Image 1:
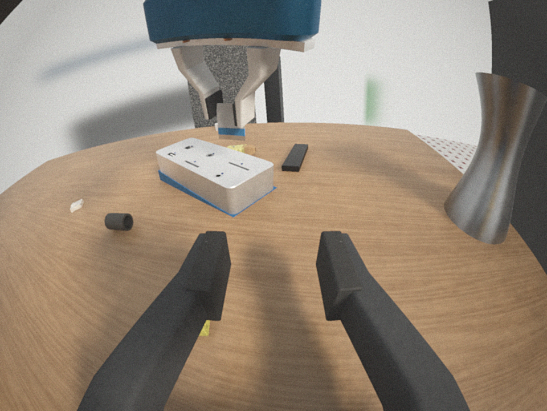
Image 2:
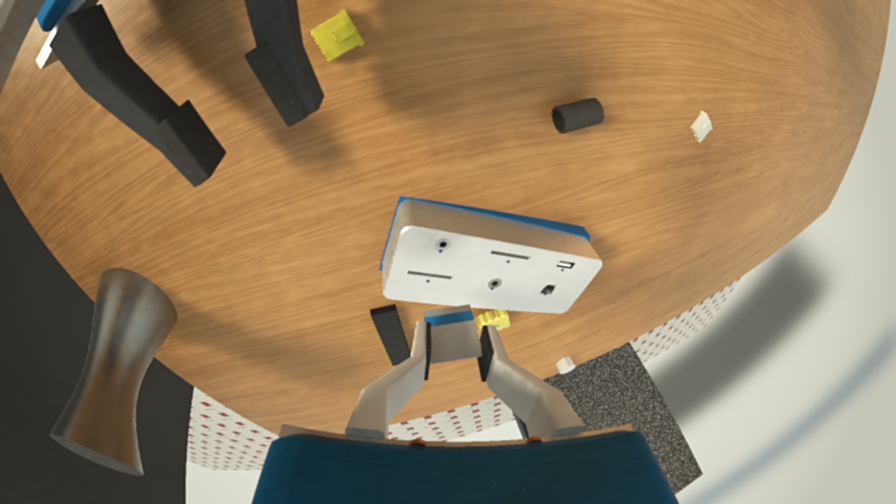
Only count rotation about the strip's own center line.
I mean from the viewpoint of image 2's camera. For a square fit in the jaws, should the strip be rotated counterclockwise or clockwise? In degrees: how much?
clockwise, 9°

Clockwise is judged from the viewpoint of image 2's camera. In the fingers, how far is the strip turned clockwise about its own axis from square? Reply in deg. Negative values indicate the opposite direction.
-9

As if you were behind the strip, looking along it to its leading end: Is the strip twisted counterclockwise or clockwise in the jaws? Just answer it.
counterclockwise
